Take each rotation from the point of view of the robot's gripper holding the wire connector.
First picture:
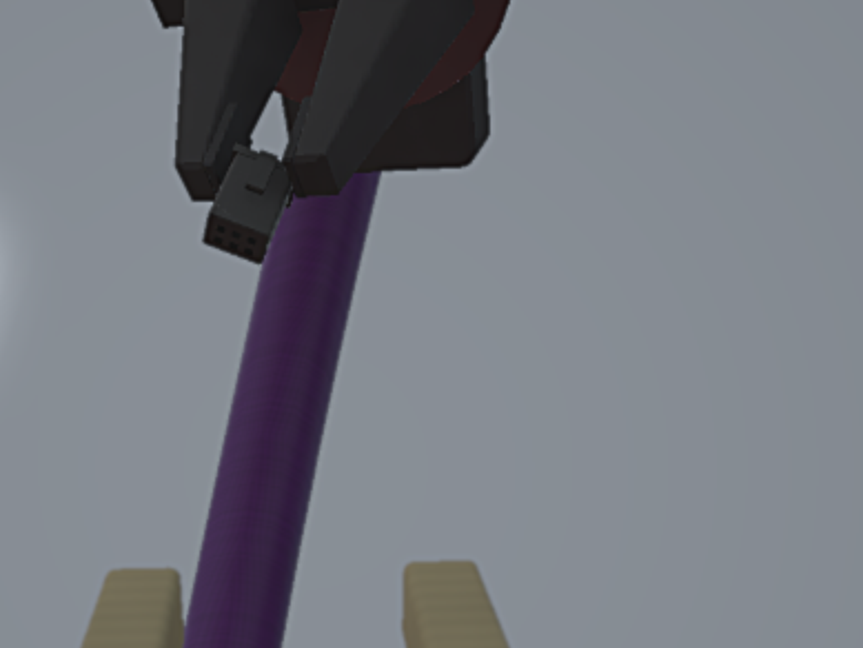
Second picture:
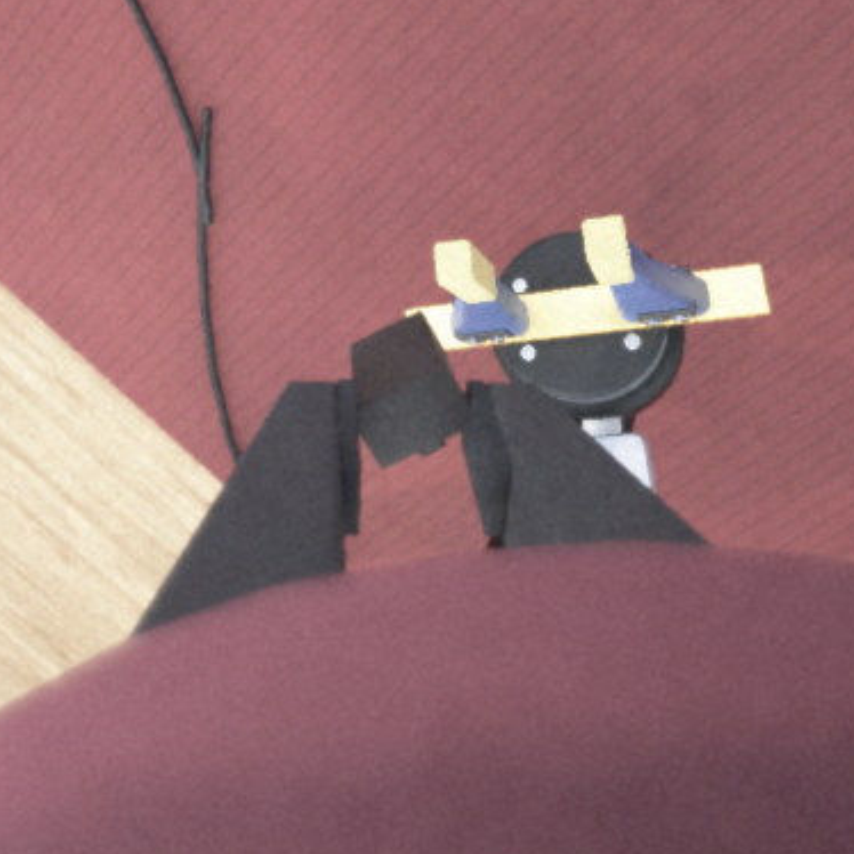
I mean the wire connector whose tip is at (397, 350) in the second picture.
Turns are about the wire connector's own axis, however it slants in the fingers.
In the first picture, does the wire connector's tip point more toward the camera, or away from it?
toward

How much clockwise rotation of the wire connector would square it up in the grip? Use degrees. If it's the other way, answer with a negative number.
30

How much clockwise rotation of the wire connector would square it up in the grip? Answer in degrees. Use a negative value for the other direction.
30
